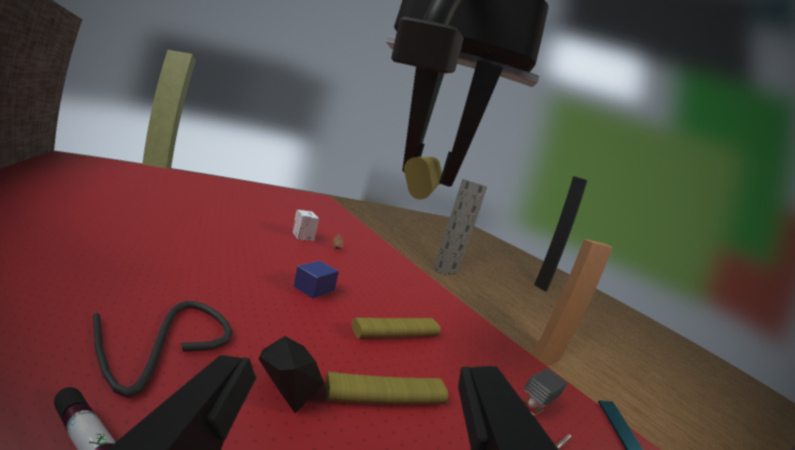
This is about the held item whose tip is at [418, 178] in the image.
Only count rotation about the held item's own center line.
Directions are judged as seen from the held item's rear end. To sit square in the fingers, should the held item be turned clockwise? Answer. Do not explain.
No
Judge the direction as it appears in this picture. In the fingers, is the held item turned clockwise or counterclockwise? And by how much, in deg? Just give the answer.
Counterclockwise, 28°
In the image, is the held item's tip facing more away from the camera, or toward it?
Toward
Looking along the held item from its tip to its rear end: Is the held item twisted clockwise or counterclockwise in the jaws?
Counterclockwise
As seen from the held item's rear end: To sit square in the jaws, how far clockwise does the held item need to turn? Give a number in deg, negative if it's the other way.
-28
